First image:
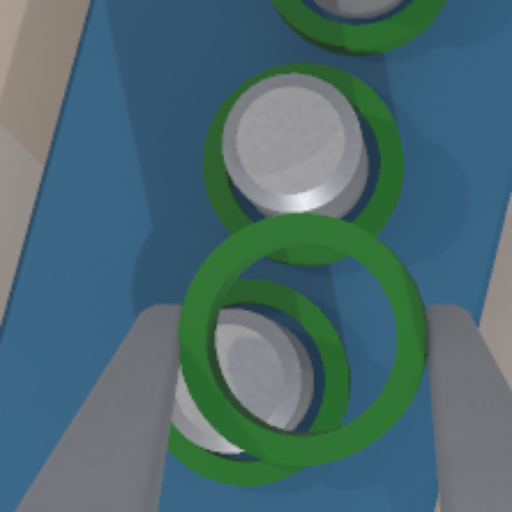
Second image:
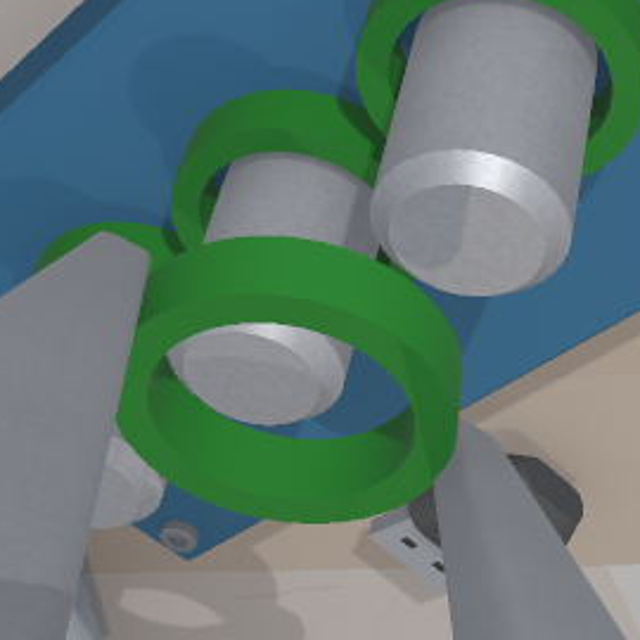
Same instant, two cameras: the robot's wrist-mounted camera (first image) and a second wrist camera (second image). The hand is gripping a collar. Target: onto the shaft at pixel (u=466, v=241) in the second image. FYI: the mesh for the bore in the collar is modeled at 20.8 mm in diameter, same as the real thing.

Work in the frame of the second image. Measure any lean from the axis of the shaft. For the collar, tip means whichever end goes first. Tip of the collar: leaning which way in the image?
Left

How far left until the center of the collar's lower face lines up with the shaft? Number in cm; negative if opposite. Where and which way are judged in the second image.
-1.15

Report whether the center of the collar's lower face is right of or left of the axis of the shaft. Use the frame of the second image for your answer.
Left

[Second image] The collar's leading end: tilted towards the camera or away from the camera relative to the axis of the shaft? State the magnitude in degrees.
Away, 1°

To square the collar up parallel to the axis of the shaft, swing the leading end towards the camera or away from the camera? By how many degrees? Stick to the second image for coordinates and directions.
Towards, 1°
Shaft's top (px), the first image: (228, 380)
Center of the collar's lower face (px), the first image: (307, 338)
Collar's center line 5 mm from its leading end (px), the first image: (302, 338)
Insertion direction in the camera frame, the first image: [0.05, 0.14, 0.99]
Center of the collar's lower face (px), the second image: (292, 354)
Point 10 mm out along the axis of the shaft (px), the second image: (448, 329)
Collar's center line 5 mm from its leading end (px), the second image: (282, 403)
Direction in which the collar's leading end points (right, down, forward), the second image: [0.15, -0.67, 0.73]
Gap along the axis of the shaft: 1.57 cm
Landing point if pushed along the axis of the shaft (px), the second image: (331, 217)
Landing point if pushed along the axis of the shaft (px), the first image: (316, 342)

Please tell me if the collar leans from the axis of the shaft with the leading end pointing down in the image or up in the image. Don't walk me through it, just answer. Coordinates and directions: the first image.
Up

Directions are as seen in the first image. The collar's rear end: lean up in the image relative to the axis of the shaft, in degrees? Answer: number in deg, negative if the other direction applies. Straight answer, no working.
-2
